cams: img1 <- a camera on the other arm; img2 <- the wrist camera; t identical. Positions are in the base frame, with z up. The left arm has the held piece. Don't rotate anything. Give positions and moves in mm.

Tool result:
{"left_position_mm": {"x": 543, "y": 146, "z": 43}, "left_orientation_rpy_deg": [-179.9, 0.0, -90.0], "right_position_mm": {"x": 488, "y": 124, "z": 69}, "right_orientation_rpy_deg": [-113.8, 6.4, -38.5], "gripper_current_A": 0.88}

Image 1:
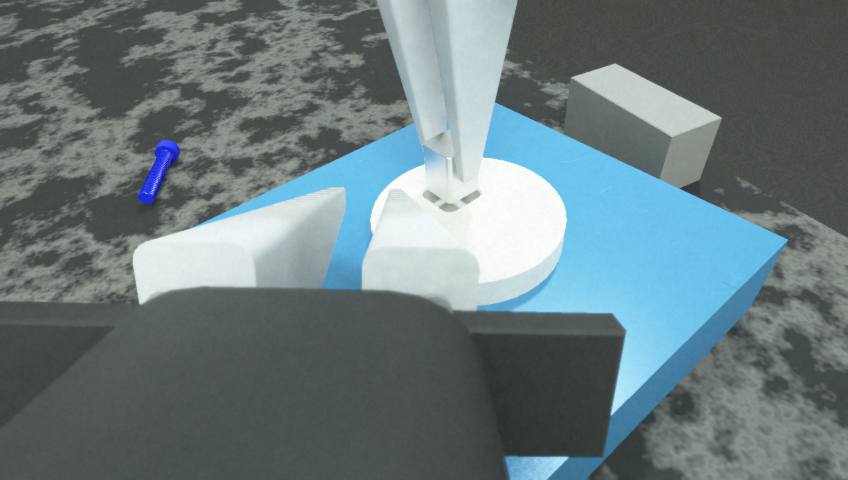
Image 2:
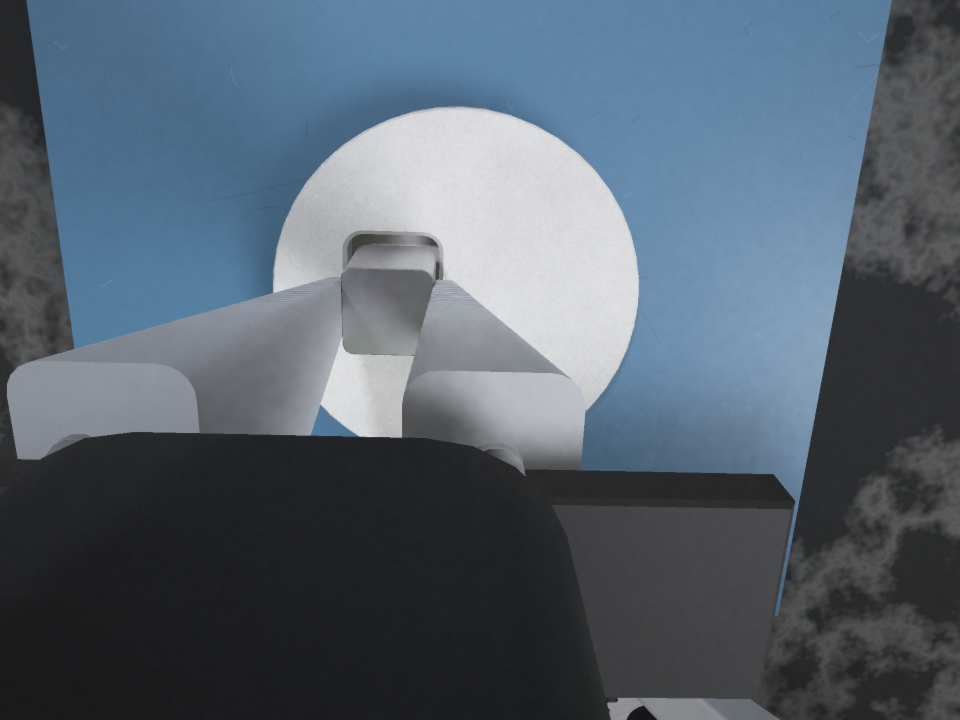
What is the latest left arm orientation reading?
[-179.9, 0.0, -90.0]
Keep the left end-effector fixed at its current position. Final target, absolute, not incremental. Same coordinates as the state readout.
{"x": 543, "y": 146, "z": 43}
